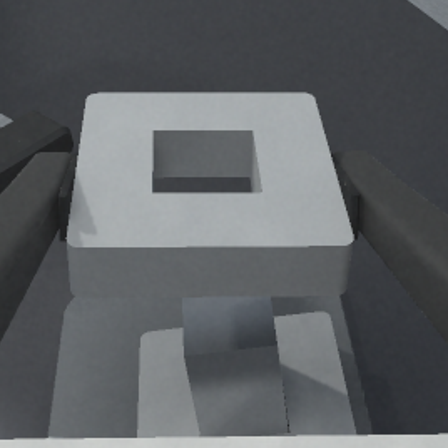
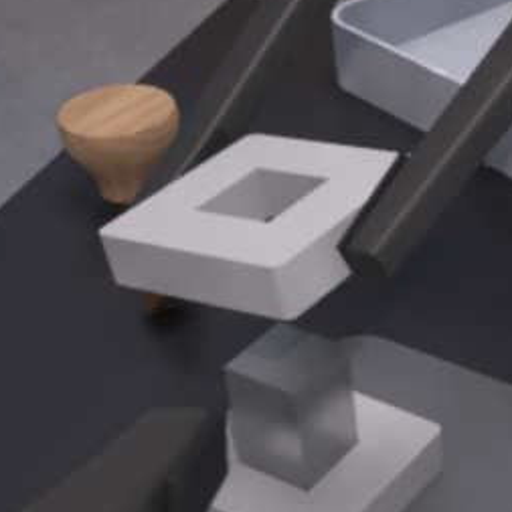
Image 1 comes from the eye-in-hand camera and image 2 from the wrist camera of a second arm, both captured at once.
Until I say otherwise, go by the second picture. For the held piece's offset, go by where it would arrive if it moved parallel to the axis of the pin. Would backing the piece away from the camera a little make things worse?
No

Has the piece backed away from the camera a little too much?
No

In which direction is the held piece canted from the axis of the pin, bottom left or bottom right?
right

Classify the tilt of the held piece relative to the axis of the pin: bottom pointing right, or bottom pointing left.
right

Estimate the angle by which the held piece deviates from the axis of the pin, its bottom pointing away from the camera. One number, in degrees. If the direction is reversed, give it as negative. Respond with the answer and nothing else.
-6.2

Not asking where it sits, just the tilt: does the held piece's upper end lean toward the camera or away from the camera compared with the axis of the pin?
away

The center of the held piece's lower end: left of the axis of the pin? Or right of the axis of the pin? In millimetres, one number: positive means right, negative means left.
1

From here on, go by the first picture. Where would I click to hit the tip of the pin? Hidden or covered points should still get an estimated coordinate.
(227, 315)

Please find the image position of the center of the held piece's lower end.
(203, 208)

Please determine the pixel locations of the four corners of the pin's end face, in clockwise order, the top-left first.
(181, 288), (267, 278), (277, 345), (183, 356)

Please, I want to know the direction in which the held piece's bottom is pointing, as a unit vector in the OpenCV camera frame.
[-0.01, 0.86, 0.52]

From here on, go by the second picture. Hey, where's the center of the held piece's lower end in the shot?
(275, 244)

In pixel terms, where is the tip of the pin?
(286, 357)

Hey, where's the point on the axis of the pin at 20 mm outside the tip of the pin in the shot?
(277, 288)

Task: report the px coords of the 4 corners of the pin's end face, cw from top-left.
(223, 366), (280, 321), (348, 347), (293, 394)

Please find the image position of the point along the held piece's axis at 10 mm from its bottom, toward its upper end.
(265, 205)

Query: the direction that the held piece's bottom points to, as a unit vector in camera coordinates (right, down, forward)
[0.14, 0.86, 0.50]

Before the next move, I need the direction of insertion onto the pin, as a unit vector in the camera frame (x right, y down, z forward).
[0.01, 0.82, 0.57]

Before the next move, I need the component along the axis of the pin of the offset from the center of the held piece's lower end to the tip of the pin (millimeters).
33

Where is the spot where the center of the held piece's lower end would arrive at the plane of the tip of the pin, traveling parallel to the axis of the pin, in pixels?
(290, 358)

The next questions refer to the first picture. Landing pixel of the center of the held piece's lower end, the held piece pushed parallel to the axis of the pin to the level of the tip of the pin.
(222, 316)
